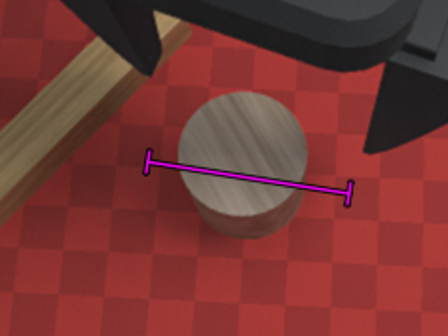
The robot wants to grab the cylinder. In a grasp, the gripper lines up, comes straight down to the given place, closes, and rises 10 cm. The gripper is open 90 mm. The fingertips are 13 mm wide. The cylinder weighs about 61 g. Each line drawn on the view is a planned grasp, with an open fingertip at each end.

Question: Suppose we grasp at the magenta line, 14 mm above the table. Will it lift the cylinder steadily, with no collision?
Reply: Yes.
